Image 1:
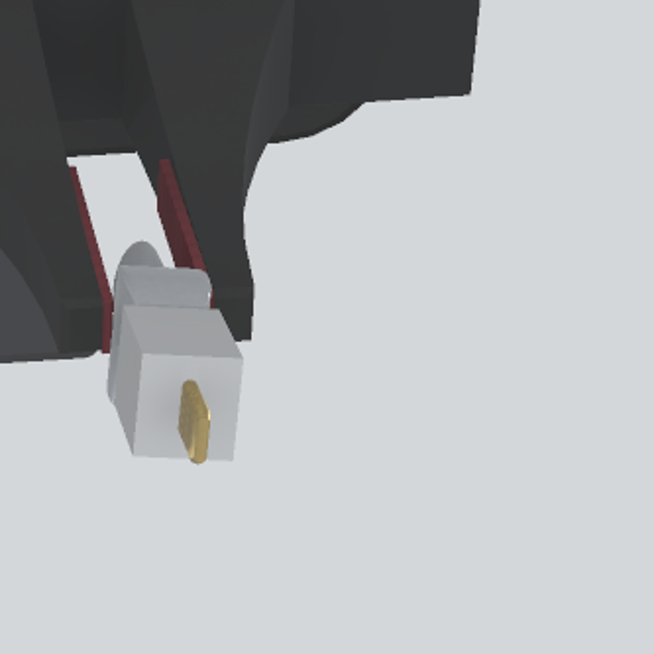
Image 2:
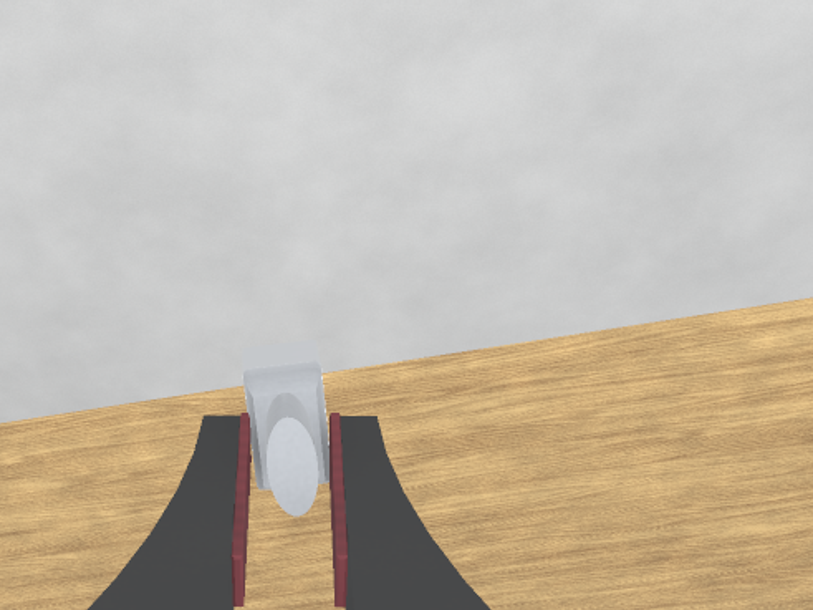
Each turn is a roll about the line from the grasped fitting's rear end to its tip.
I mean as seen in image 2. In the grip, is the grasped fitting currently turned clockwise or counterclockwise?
counterclockwise
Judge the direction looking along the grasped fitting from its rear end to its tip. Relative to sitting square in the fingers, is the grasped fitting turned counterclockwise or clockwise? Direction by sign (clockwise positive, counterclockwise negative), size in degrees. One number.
-6
